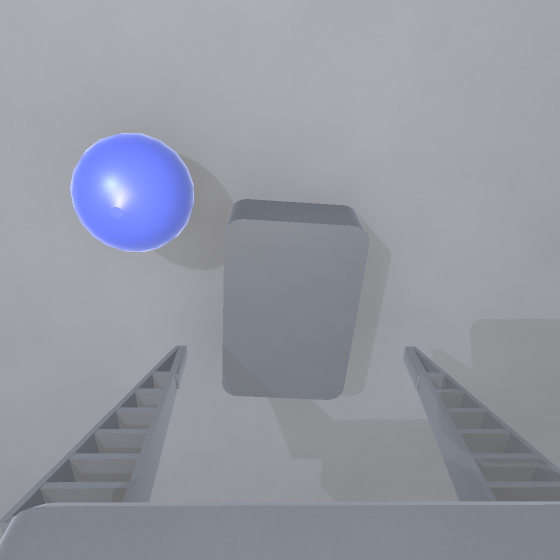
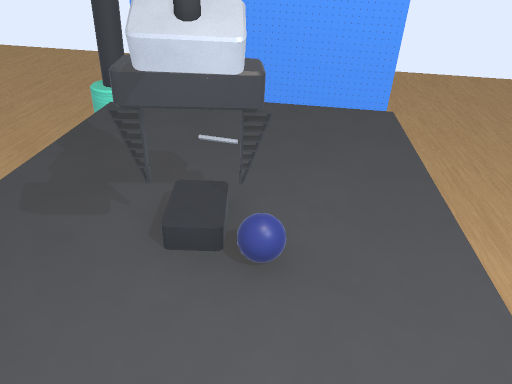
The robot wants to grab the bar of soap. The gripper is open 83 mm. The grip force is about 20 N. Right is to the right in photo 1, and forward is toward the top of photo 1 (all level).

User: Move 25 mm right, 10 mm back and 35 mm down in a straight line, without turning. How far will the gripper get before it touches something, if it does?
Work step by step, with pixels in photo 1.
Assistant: Path of the gripper's tip: (296, 352) to (345, 325)
Height above the table: 46 mm to 11 mm
After 26 mm, a finger hits the bar of soap at (229, 340).
Answer: About 26 mm
